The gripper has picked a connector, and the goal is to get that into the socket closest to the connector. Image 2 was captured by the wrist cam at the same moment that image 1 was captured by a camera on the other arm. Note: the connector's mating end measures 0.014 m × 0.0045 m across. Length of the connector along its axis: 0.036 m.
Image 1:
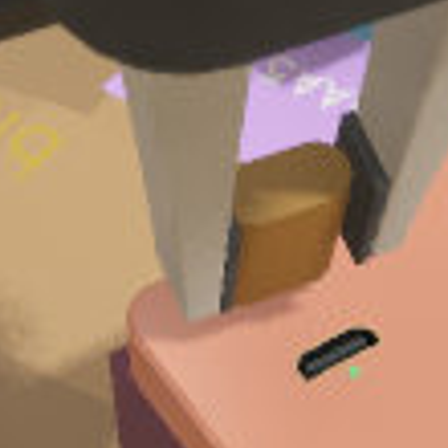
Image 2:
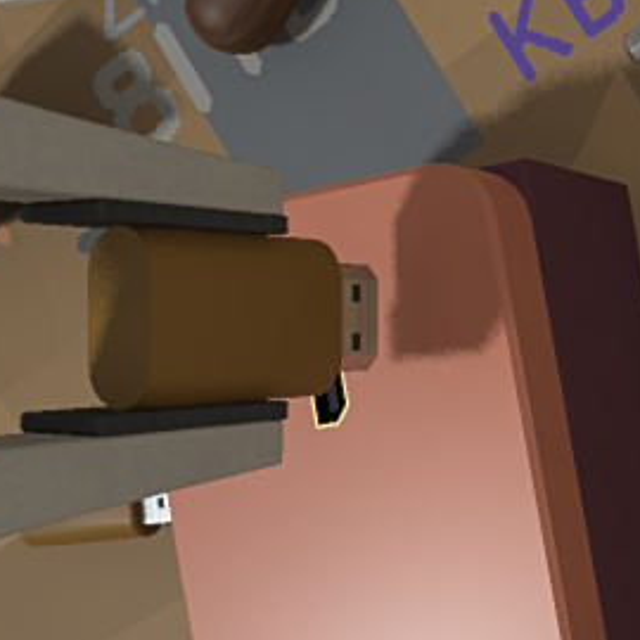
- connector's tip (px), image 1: (265, 293)
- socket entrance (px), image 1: (335, 351)
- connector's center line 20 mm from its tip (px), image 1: (275, 235)
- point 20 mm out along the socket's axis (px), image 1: (341, 270)
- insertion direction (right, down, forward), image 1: [0.02, 0.57, 0.82]
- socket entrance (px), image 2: (325, 372)
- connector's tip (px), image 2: (366, 317)
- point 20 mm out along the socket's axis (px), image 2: (234, 385)
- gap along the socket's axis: 6.7 mm
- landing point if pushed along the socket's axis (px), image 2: (392, 316)
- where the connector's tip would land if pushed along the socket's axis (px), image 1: (264, 319)
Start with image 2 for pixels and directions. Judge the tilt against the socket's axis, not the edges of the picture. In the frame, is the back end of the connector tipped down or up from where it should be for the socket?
up
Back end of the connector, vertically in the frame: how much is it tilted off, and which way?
3.1°, up
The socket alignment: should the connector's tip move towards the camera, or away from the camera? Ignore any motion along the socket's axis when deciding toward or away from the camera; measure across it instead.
away
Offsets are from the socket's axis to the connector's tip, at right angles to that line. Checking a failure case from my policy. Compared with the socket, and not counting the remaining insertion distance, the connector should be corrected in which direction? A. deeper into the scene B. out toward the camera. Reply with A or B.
A
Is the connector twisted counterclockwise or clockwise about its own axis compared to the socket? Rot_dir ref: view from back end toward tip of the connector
clockwise
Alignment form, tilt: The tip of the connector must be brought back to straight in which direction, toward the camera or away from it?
The tip must be brought back 13.6° away from the camera.
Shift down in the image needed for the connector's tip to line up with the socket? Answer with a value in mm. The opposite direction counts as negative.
+6.9
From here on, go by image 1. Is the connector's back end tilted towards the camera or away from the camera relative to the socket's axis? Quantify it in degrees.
towards, 13.3°
